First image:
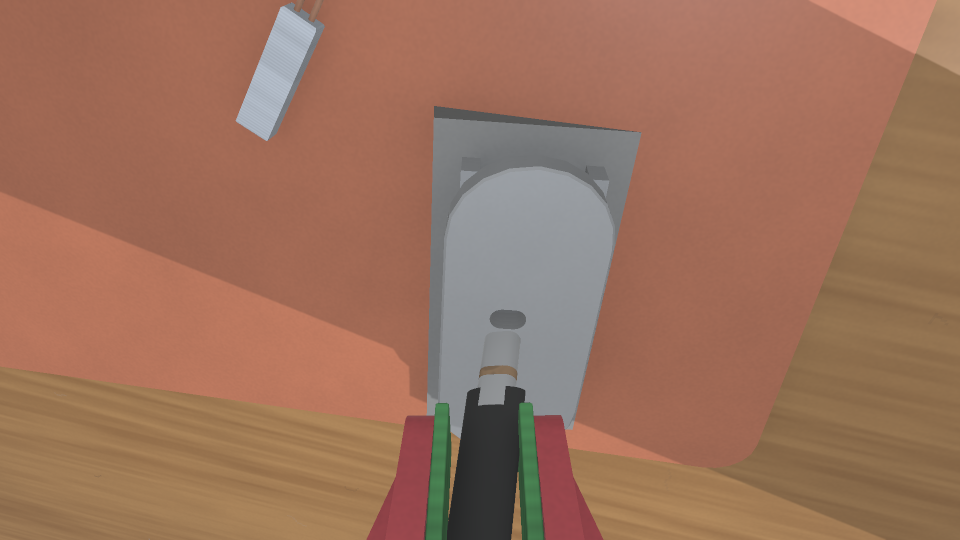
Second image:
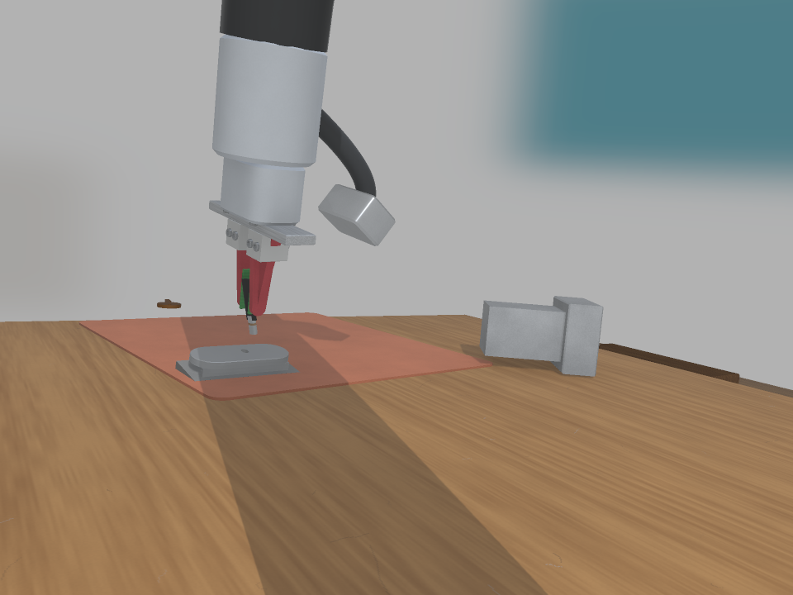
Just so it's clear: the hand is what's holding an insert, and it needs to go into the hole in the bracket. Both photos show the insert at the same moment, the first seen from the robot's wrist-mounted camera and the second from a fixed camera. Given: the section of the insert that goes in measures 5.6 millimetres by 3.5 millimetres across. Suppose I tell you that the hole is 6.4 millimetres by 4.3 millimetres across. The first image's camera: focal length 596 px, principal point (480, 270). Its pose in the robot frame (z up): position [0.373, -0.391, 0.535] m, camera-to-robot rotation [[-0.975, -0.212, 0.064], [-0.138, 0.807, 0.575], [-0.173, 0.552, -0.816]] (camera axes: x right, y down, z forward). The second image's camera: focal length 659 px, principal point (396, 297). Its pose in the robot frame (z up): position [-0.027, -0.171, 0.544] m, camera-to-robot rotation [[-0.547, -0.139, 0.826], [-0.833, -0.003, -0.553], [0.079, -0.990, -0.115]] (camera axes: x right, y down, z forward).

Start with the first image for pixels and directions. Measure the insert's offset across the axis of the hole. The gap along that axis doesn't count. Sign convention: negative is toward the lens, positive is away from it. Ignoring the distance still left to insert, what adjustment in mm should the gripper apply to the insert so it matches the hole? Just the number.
5
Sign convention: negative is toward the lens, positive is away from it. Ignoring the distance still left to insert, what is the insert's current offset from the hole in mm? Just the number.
-5
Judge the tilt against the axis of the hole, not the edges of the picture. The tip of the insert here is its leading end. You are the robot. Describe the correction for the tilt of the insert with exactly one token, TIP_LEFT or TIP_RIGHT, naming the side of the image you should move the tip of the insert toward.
TIP_LEFT
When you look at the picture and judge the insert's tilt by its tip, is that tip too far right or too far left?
The tip is too far right.
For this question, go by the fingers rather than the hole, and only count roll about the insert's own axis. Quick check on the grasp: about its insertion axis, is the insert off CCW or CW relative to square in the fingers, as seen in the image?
CCW
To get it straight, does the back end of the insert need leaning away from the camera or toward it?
Toward the camera
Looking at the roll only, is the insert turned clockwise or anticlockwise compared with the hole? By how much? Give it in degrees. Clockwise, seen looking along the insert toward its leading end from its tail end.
19.8 deg anticlockwise
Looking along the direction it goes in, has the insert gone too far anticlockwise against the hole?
Yes
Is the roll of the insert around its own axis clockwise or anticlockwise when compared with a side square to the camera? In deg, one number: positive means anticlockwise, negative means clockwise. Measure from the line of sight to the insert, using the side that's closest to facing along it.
19.5
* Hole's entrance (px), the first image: (507, 319)
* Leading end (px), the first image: (502, 337)
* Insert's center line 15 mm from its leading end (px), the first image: (491, 425)
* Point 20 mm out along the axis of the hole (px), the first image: (510, 405)
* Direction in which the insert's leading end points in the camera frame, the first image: [0.12, -0.73, 0.67]
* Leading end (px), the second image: (253, 333)
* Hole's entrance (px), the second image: (244, 350)
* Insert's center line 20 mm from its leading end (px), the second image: (249, 304)
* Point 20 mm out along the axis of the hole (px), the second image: (248, 321)
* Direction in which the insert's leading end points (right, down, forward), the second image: [0.06, 0.95, 0.29]
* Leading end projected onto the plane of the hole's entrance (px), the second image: (251, 349)
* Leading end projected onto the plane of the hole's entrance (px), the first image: (501, 294)
